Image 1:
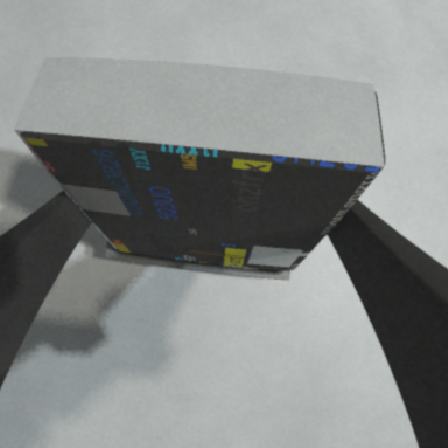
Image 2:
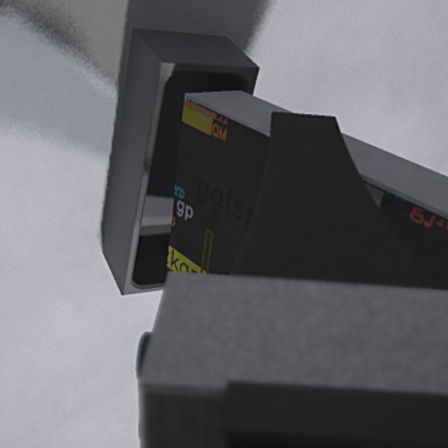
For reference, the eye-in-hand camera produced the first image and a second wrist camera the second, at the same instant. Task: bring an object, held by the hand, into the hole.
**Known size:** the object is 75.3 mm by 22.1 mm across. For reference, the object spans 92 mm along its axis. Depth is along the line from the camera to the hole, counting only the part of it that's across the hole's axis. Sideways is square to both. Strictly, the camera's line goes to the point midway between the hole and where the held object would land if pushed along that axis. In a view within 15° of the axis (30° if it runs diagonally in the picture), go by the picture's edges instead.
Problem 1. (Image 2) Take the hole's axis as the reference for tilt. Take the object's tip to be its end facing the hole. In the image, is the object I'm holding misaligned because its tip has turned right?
No

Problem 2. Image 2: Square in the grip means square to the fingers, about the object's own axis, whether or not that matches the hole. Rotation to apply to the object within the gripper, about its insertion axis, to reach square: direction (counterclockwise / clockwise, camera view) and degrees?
counterclockwise, 7°

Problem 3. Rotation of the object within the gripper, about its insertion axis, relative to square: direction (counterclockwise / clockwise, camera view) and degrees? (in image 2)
clockwise, 7°

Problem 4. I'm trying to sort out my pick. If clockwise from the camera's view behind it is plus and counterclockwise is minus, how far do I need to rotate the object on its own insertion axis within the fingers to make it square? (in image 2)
-7°

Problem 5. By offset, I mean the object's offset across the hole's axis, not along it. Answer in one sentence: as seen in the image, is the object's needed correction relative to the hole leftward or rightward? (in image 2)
Its needed correction is rightward.

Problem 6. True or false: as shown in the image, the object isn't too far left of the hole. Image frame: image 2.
False
